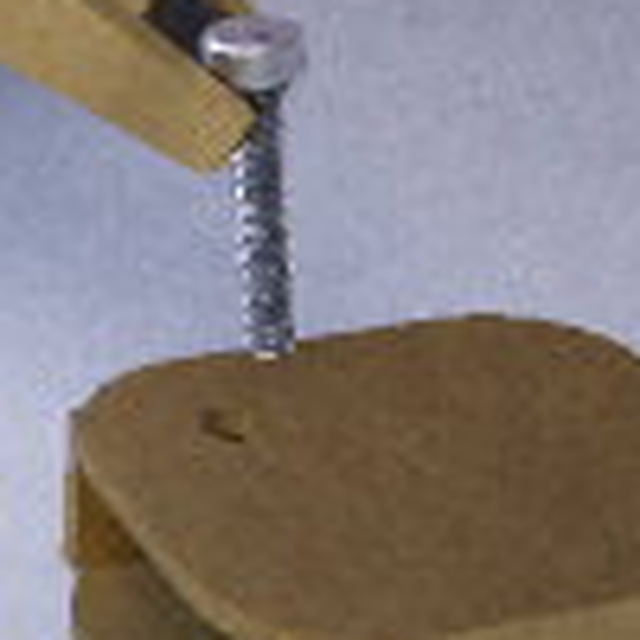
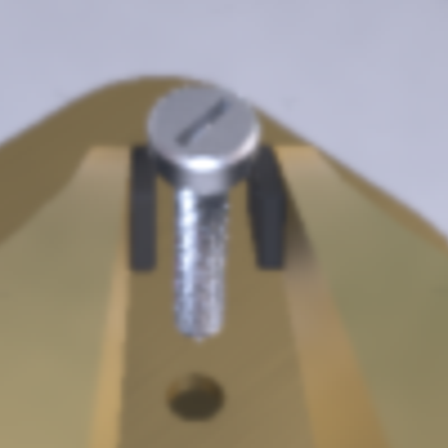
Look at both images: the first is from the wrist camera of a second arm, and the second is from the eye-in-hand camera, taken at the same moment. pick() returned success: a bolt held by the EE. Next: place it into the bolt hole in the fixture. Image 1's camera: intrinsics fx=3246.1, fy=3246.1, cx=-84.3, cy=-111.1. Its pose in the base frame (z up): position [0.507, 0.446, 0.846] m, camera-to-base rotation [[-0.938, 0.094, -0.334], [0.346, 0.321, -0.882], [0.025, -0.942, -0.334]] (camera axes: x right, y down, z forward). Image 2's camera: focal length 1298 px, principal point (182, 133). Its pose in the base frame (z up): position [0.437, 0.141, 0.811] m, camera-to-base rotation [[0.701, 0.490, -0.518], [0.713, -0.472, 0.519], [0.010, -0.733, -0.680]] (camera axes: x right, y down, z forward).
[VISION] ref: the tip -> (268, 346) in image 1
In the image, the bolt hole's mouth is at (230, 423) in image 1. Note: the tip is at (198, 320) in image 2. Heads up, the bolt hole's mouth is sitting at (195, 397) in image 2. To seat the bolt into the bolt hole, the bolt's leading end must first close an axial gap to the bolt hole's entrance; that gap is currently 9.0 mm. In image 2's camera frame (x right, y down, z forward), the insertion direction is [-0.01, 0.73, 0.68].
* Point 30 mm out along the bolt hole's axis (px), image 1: (249, 134)
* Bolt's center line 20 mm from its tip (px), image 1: (258, 148)
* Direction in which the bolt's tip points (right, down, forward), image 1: [0.08, 0.96, 0.28]
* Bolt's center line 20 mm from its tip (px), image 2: (201, 203)
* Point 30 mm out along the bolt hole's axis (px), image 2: (201, 202)
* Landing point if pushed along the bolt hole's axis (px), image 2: (196, 372)
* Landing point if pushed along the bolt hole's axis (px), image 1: (262, 432)
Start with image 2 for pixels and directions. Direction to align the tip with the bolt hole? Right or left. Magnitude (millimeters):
0.1 mm left
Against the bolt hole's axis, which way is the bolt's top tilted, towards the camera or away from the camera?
Towards
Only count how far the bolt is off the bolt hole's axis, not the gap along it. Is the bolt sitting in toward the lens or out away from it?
out
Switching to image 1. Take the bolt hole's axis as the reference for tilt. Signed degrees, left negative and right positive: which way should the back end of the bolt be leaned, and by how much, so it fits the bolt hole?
+6°
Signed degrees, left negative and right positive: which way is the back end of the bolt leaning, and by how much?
-6°
